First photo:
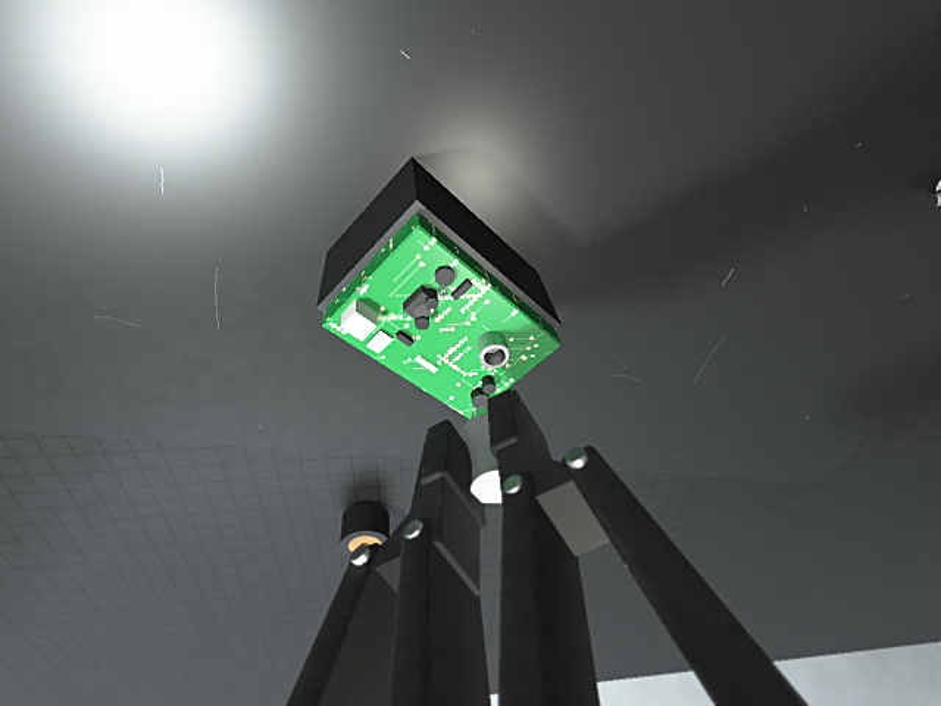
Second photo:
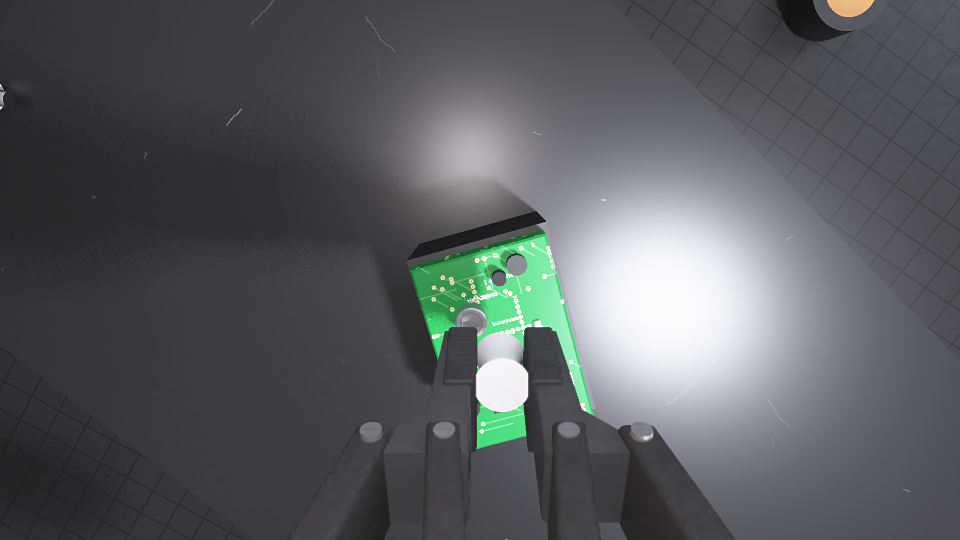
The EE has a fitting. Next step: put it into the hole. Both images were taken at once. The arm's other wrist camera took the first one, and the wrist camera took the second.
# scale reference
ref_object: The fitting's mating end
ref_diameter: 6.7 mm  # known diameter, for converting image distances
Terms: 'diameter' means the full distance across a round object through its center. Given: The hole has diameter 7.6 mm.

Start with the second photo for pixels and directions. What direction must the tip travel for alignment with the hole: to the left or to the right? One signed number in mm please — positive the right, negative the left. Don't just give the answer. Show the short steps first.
Tip at [499, 347], hole at [471, 323]
Gap along the axis ≈ 23.8 mm
Pushed straight in, it lands at [497, 325]
Its miss has a component of 26.0 px to the right
Scale that way ≈ 2.92 px/mm
Offset = 26.0 / 2.92 = 8.9 mm
Answer: -8.9

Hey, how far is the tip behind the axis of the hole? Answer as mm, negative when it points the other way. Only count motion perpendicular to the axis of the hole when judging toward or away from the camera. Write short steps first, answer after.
The second photo: tip at [499, 347], hole at [471, 323]
The first photo: tip at [481, 413], hole at [494, 357]
Let g be the gap along the axis, d the offset away from the second photo's camera, and s the offset to the right in the second photo
s ≈ 8.9 mm
In the second photo it looks 6.6 mm out along the axis: 0.28 g + 0.96 d - 0.08 s = 6.6
In the first photo it looks 16.6 mm out along the axis: 0.63 g - 0.74 d + 0.22 s = 16.6
Solving: g = 24.0 mm, d = 0.6 mm
Answer: 0.6

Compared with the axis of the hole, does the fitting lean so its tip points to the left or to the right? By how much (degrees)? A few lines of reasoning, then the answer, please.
Tip at [499, 347]
20 mm back along its center line: [501, 372]
If it were straight, that would be at [501, 372]
The difference has a component of 0.0 px to the right
At about 3.74 px/mm, that's 0.0 / 3.74 = 0.0 mm
Its back end leans asin(0.0 / 20) = 0° that way
Answer: 0 degrees
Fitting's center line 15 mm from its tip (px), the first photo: [488, 448]
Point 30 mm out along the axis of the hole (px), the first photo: [510, 416]
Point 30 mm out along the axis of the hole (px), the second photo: [469, 352]
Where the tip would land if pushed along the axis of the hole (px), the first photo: [472, 367]
